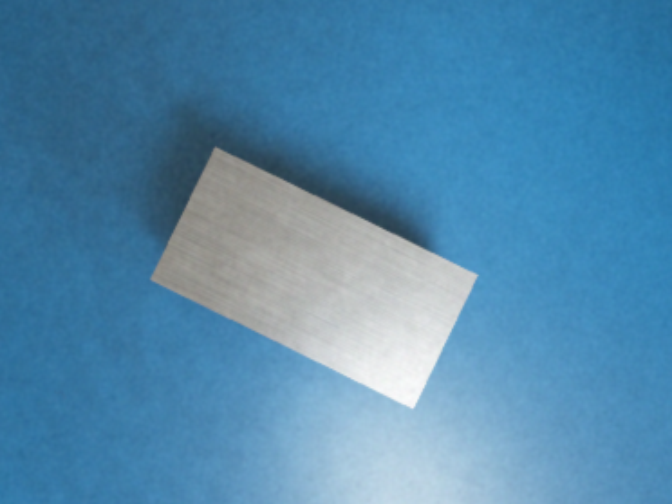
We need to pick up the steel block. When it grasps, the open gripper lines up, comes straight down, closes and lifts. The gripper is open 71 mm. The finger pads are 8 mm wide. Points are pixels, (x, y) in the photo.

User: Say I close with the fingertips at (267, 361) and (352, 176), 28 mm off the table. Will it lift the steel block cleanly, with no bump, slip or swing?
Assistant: Yes.
